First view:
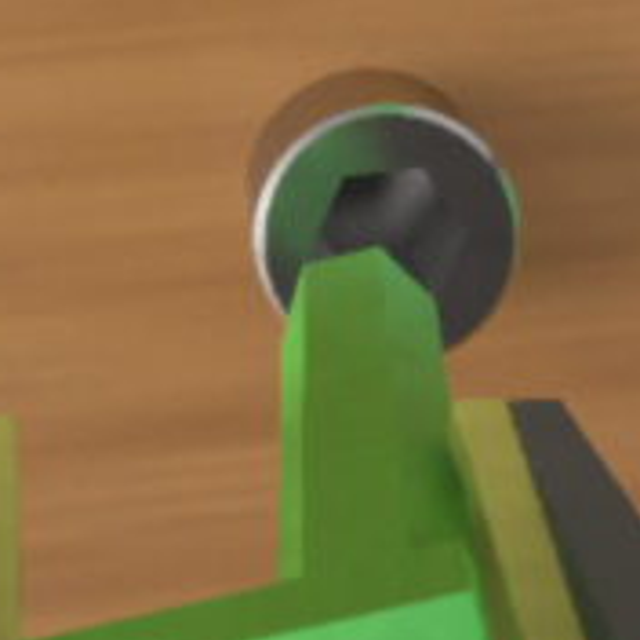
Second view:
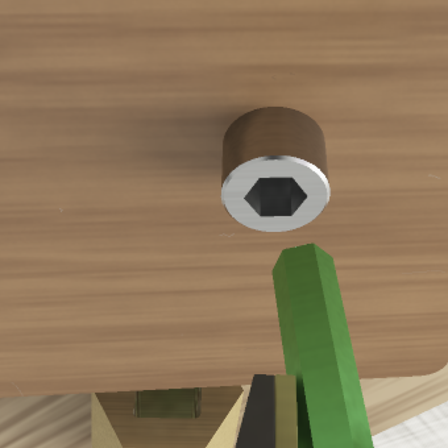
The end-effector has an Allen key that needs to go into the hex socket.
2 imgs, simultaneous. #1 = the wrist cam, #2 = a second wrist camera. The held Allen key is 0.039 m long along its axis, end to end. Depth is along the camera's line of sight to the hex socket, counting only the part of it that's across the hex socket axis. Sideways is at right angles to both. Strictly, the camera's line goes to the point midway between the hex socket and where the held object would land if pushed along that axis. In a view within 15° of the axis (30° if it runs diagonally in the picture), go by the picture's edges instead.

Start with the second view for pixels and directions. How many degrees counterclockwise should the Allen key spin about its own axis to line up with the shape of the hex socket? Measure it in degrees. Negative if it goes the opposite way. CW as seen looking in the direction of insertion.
-10

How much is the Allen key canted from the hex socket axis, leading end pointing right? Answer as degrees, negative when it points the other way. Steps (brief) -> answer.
Leading end at [301, 261]
20 mm back along its center line: [327, 402]
If it were straight, that would be at [310, 407]
The difference has a component of 16.5 px right
At about 9.51 px/mm, that's 16.5 / 9.51 = 1.7 mm
Its tail end leans asin(1.7 / 20) = 5° that way, so its leading end points left
Answer: -5

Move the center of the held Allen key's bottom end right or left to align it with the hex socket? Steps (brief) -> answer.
Leading end at [301, 261], hex socket at [276, 197]
Gap along the axis ≈ 11.5 mm
Pushed straight in, it lands at [297, 194]
Its miss has a component of 22.0 px right
Scale that way ≈ 7.55 px/mm
Offset = 22.0 / 7.55 = 2.9 mm
Answer: Left

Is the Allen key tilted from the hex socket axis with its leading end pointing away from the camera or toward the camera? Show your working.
If it were straight, the Allen key would be seen about 50° from end-on
It's seen about 48° from end-on
Its tail end leans 50 - 48 = 2° toward the camera, so its leading end points away from the camera
Answer: Away
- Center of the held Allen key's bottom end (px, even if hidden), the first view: [358, 316]
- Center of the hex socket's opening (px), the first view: [388, 239]
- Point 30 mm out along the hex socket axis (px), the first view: [476, 442]
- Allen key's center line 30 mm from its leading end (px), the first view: [377, 611]
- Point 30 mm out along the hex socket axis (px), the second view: [282, 398]
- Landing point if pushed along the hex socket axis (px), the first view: [336, 251]

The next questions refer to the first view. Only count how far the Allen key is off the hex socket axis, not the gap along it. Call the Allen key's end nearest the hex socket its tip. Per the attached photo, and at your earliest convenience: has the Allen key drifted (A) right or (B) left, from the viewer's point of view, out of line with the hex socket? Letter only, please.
B

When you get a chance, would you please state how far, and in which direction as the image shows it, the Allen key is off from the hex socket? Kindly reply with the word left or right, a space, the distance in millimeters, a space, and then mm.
left 2.9 mm
